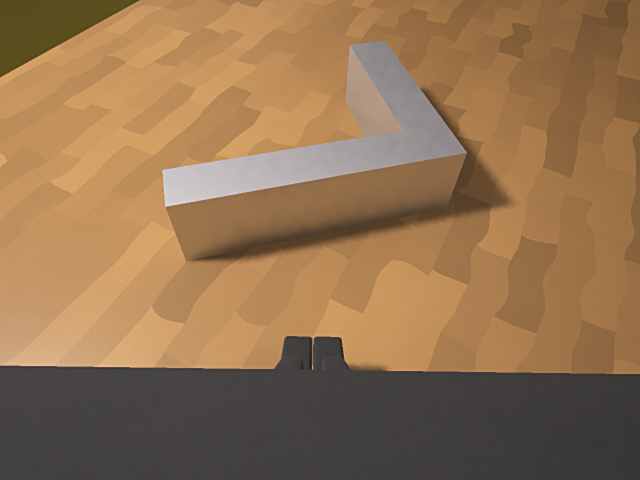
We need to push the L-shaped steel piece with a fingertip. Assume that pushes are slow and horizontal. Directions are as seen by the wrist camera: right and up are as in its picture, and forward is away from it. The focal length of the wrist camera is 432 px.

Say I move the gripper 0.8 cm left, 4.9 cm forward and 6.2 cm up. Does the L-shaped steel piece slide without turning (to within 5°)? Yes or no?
No

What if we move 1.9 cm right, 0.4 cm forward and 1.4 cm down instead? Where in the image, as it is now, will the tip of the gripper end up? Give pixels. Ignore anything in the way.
[371, 388]

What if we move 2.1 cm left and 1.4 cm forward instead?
[254, 338]

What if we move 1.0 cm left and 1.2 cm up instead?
[280, 312]

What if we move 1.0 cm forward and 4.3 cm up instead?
[314, 217]
